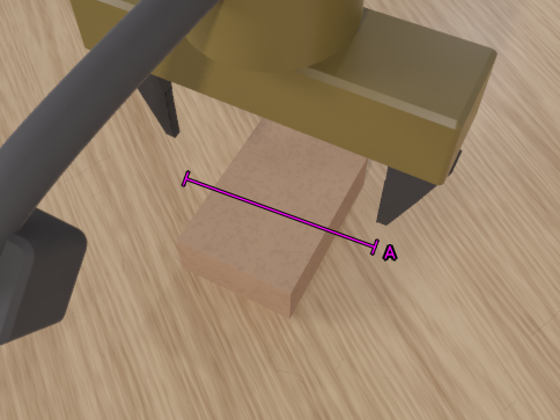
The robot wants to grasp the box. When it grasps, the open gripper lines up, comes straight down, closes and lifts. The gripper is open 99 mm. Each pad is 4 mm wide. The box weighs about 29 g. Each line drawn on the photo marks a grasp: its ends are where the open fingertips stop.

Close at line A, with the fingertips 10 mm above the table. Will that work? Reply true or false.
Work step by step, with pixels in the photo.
Open fingertips: (185, 178) and (374, 247)
Way in: clear.
The fingers overlap it by 14 mm from their tips.
Width at the pads: 56 mm
Once gripped, the pads press on it head-on.
Weight: about 29 g
Center of mass: (276, 211), 1 mm horizontally from the middle of where it's gripped
The pads can hold that.
Answer: true
